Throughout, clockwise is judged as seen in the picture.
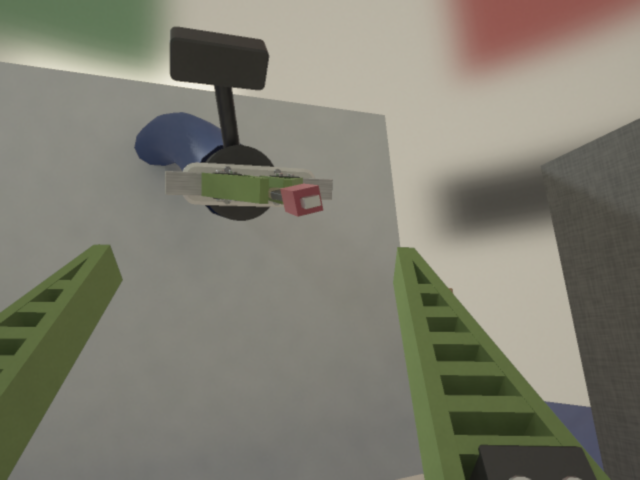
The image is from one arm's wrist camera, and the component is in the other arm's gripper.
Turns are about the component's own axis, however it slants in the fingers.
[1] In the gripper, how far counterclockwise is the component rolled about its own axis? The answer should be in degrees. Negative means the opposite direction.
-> +15

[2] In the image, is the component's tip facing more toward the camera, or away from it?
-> toward

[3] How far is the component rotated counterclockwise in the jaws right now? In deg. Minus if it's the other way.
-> +15
